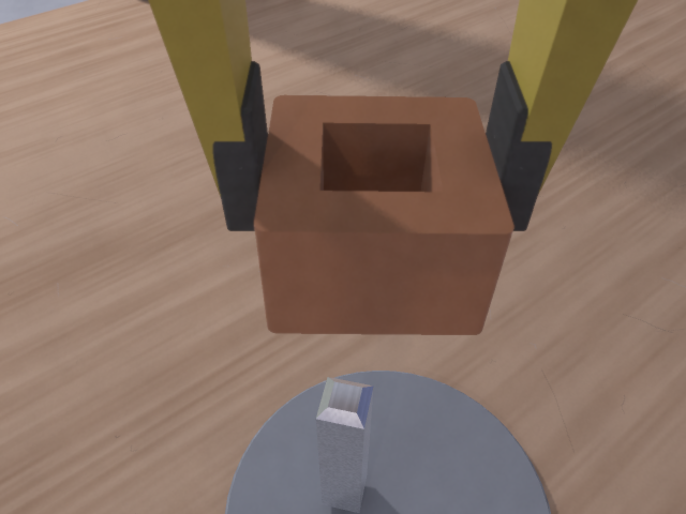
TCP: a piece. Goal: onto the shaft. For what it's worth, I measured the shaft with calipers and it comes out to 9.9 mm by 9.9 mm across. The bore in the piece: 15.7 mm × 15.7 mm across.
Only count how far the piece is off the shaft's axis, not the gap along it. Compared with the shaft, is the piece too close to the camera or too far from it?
Too far
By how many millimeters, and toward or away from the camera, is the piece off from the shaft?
4.7 mm away from the camera.
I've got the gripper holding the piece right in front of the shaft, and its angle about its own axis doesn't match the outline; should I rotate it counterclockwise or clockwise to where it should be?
Rotate it 12.8° clockwise.
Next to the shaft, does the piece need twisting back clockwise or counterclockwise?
clockwise
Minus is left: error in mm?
3.9 mm
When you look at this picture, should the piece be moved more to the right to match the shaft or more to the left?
left
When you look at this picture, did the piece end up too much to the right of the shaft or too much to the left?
right
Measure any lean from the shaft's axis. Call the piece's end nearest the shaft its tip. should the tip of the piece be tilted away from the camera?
yes
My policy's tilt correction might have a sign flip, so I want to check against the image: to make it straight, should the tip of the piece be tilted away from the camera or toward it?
The tip should be tilted away from the camera.
